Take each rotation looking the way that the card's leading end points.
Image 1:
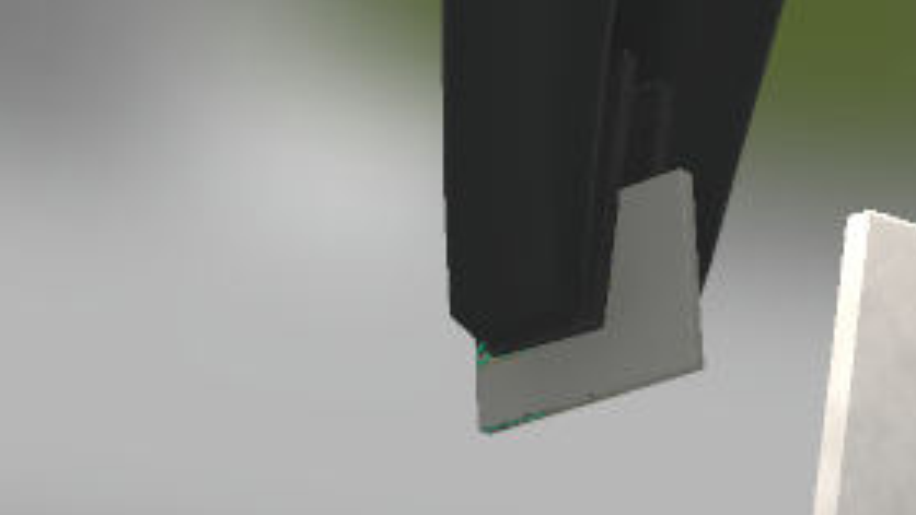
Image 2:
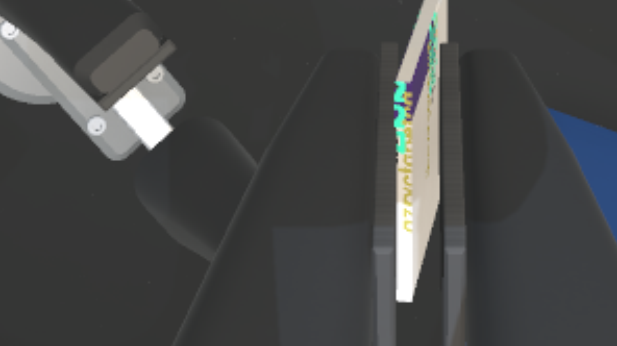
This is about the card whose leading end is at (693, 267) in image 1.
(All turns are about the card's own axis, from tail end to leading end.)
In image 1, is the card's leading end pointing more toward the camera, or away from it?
toward
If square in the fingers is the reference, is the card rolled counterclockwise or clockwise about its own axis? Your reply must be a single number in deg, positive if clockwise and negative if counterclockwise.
11
